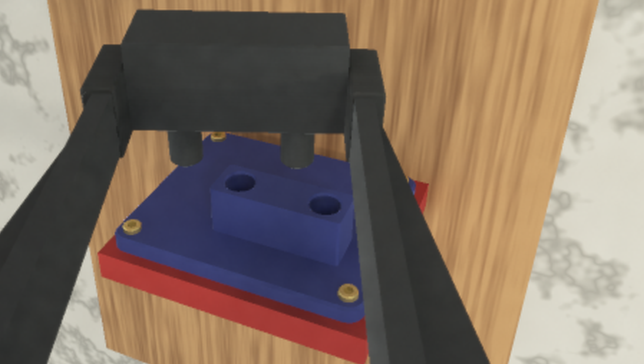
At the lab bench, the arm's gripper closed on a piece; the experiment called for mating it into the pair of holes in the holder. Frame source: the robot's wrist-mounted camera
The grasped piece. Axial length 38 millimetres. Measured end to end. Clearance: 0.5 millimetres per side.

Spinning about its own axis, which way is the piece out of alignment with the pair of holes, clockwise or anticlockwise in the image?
It's out anticlockwise.
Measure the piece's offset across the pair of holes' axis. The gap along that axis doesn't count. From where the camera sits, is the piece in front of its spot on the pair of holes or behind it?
in front
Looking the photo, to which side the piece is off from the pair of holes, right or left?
Left
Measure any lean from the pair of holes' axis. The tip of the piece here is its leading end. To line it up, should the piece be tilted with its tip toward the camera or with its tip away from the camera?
Tilt it 3.6° with its tip toward the camera.
